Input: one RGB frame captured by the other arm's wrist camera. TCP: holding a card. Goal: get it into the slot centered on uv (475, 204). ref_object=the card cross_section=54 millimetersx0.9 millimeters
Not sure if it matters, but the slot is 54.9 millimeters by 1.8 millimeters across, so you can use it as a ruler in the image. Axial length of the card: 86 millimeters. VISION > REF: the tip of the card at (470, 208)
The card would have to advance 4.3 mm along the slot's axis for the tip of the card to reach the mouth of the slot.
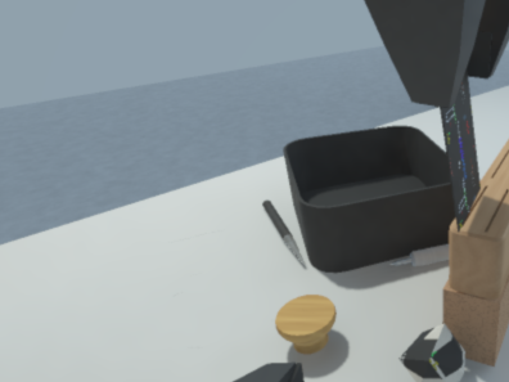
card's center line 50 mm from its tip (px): (460, 127)
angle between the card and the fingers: 10 deg
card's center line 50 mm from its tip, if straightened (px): (473, 128)
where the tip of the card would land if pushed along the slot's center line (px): (470, 214)
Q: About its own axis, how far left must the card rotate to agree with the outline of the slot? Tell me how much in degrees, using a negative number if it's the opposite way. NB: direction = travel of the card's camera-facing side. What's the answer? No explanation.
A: 4
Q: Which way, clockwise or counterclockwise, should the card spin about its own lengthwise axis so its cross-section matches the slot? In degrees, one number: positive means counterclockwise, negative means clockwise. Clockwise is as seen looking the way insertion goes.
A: -4
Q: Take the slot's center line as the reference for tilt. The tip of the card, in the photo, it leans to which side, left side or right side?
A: right
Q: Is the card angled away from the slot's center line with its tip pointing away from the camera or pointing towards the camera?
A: towards
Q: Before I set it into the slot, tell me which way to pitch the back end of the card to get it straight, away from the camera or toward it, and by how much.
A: Toward the camera by 2°
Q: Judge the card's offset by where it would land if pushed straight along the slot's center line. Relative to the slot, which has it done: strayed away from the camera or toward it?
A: toward
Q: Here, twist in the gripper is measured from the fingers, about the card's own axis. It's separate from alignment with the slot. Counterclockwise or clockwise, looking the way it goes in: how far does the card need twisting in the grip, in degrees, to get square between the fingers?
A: clockwise, 6 degrees
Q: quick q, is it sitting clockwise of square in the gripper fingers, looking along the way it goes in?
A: no
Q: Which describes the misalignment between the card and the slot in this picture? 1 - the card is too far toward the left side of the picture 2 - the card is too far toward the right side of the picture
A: 1
